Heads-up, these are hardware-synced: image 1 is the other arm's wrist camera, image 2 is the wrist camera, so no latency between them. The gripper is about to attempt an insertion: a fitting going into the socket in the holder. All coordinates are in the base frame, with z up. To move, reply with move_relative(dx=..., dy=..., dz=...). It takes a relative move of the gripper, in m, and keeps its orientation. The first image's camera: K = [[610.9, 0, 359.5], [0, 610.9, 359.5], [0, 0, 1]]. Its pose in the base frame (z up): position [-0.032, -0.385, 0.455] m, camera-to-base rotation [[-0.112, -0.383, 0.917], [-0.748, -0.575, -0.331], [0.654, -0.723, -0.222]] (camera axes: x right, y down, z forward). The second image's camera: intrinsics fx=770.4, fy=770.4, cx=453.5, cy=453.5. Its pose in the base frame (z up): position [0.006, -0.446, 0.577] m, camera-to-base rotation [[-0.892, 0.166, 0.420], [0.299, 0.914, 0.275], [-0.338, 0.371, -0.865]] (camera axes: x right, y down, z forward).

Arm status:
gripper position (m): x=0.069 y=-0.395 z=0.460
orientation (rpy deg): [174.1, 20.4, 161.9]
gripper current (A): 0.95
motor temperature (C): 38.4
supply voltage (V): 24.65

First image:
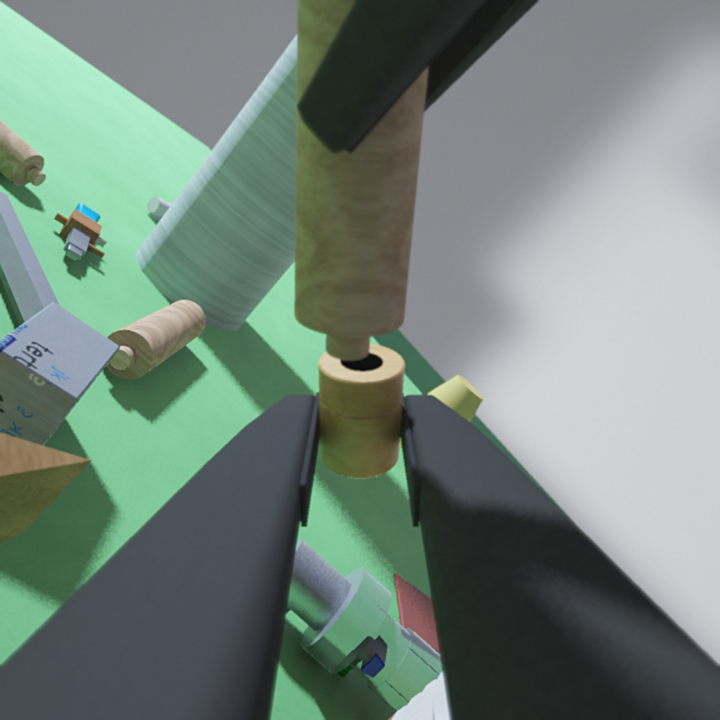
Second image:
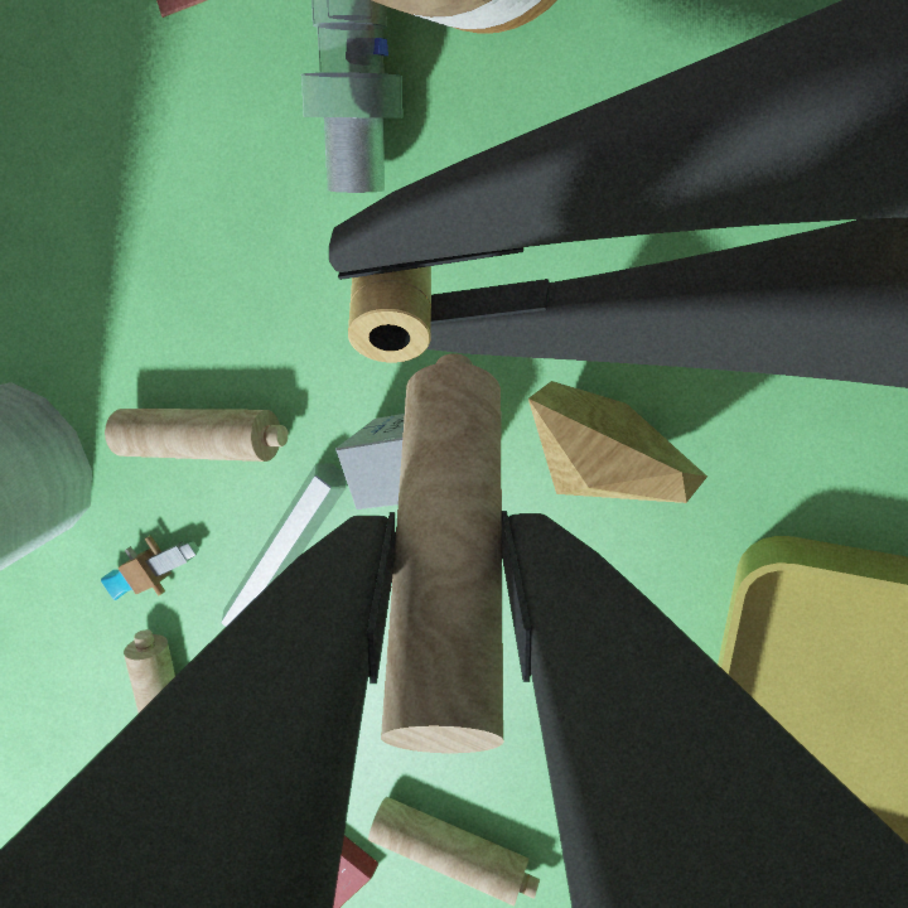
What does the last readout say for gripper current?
0.95 A

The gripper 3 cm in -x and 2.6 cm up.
move_relative(dx=-0.030, dy=0.000, dz=0.026)
